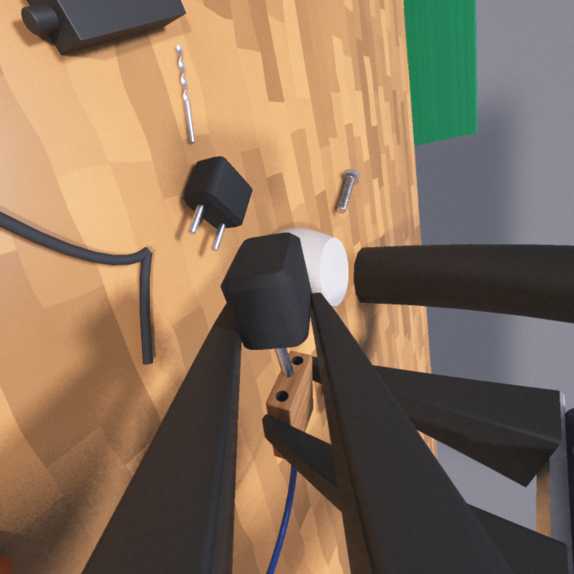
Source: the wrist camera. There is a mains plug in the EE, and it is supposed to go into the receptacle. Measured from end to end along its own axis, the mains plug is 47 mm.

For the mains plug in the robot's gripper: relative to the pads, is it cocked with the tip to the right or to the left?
Right

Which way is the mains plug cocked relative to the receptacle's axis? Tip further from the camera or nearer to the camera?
Nearer

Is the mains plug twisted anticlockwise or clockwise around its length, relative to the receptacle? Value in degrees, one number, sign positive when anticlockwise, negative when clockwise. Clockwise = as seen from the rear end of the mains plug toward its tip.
13

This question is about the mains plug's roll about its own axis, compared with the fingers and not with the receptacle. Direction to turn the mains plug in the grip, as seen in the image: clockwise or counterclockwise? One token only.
counterclockwise

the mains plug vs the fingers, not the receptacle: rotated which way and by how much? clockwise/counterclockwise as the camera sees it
clockwise, 10°

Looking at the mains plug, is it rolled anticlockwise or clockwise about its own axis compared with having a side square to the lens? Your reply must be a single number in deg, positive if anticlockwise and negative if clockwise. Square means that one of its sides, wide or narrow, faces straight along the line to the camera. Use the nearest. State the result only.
-18

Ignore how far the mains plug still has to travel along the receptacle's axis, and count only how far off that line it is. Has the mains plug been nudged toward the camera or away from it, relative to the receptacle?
Away from it

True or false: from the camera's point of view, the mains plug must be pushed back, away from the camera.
False

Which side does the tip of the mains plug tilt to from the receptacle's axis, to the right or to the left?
Right

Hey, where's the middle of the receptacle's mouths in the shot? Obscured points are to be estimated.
[290, 377]

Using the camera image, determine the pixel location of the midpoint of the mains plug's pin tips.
[291, 356]

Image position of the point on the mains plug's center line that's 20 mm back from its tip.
[279, 317]

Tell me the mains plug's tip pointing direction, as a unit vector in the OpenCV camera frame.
[0.22, 0.82, 0.53]

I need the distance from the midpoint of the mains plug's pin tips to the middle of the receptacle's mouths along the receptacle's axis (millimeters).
9

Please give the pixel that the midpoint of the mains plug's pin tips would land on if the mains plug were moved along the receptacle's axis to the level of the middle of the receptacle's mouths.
[292, 371]
